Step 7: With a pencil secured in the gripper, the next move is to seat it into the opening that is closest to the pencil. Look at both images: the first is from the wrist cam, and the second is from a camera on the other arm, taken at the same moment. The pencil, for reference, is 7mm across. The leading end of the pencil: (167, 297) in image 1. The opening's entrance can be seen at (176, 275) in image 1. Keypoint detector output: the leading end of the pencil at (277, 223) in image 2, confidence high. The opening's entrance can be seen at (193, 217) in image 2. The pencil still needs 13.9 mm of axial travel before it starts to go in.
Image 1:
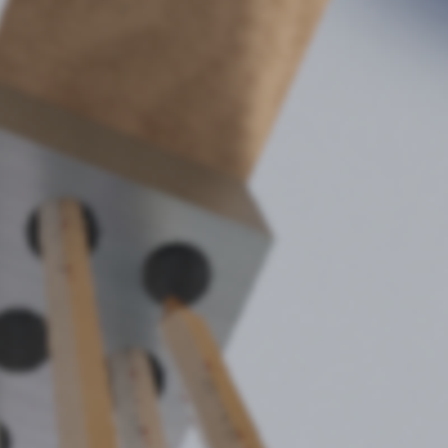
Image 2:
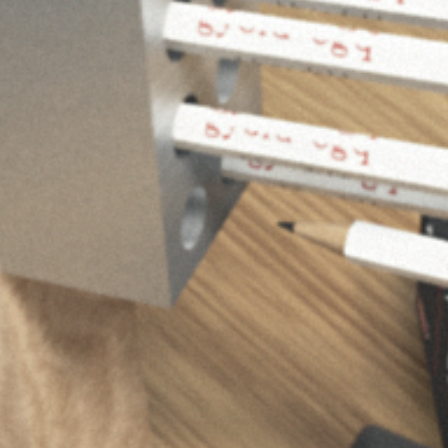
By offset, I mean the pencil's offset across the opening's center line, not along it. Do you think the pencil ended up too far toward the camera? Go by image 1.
Yes
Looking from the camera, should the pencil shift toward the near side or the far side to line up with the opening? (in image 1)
Far side
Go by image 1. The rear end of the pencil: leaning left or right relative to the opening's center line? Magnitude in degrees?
right, 3°
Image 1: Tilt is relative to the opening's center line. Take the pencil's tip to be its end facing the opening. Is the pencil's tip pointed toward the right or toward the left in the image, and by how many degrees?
Toward the left, 3°
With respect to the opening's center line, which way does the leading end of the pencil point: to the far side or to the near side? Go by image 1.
near side
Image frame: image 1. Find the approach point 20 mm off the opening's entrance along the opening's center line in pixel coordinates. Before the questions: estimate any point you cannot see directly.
(191, 321)
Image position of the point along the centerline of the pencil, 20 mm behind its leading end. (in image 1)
(190, 351)
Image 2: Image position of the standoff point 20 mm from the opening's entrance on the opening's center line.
(306, 239)
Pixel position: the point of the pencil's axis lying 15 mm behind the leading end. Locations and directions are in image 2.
(361, 243)
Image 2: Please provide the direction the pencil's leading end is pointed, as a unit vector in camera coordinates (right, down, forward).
[-0.93, -0.22, 0.31]
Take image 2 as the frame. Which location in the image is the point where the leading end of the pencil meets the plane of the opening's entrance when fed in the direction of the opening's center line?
(201, 208)
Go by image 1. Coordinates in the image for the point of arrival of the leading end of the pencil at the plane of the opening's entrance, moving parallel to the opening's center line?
(158, 266)
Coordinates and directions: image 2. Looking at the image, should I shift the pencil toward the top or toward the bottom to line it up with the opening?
Shift it toward the bottom of the image.
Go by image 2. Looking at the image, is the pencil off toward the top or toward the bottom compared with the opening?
It's off toward the top of the image.
